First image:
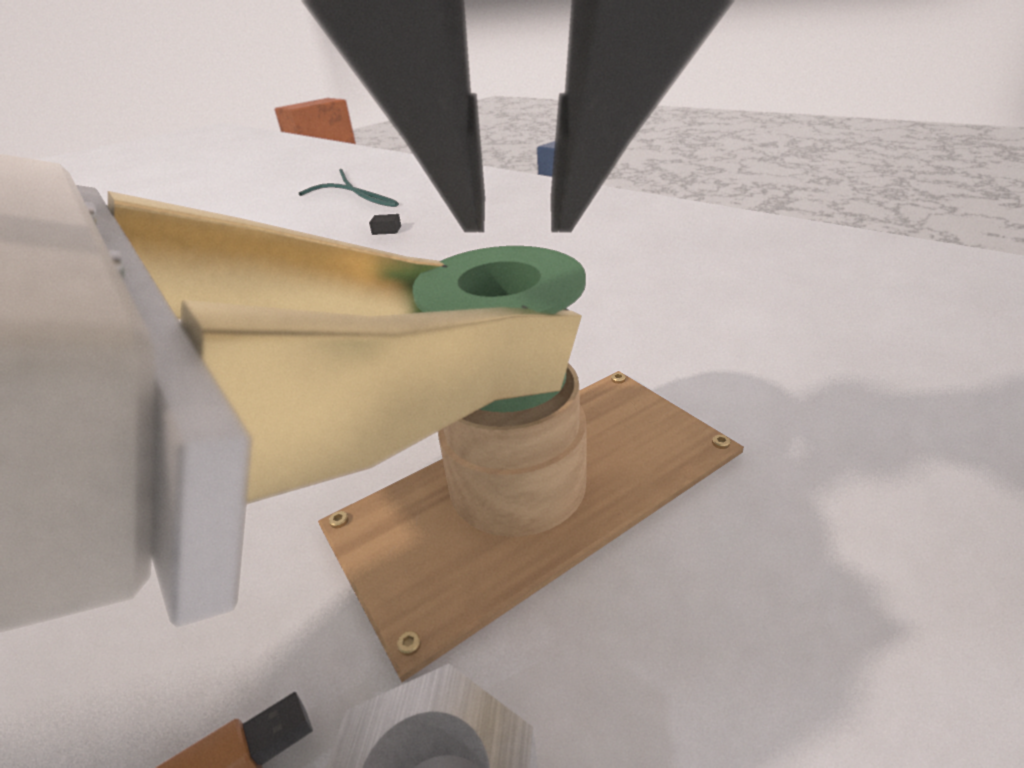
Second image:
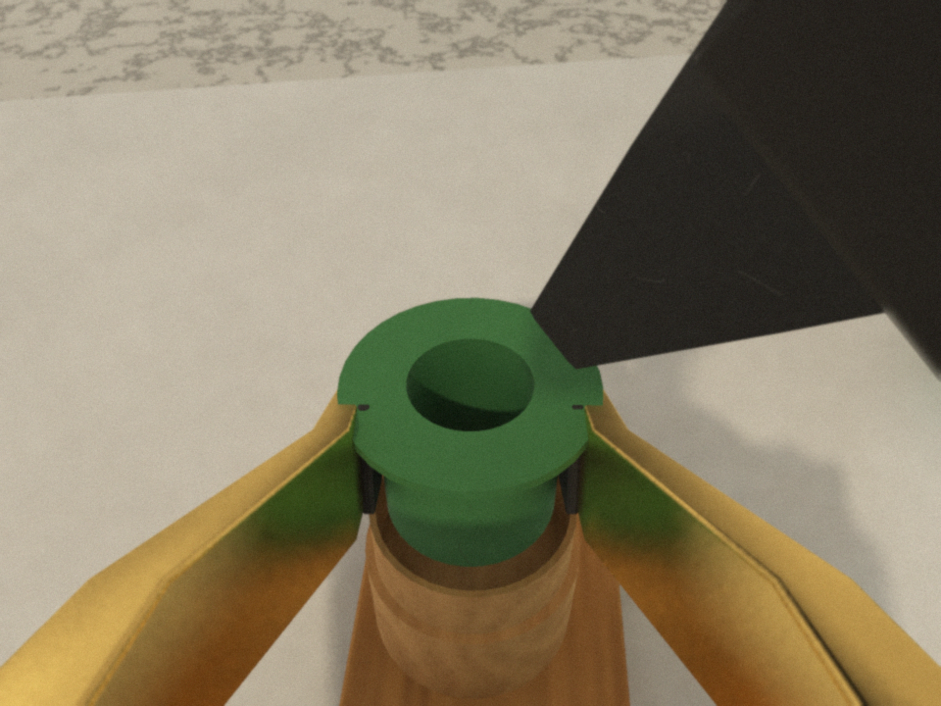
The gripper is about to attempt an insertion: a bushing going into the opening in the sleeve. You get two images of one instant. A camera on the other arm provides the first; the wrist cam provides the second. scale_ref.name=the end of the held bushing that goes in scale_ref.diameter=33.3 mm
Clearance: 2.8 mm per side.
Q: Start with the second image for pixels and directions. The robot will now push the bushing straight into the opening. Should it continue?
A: Yes. It's lined up and straight, so push it straight in.
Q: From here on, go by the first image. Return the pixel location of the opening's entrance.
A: [507, 384]
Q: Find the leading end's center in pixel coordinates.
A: [509, 377]
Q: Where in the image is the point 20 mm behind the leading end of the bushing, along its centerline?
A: [502, 316]
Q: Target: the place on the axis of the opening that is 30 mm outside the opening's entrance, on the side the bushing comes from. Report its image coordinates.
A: [498, 290]
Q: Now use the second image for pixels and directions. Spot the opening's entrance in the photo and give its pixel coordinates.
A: [472, 501]
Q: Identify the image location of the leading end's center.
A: [470, 491]
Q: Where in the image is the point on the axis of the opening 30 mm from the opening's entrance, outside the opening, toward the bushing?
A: [473, 399]
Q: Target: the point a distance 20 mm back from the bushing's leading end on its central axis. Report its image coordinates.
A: [470, 425]
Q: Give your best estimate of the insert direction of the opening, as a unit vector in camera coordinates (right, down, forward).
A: [0.00, 0.72, 0.69]
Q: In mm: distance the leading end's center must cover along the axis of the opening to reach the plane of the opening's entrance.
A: 2 mm
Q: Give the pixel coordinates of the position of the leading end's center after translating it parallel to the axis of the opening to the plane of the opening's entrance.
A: [470, 497]
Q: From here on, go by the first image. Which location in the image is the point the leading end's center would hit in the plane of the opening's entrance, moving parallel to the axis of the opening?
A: [509, 382]
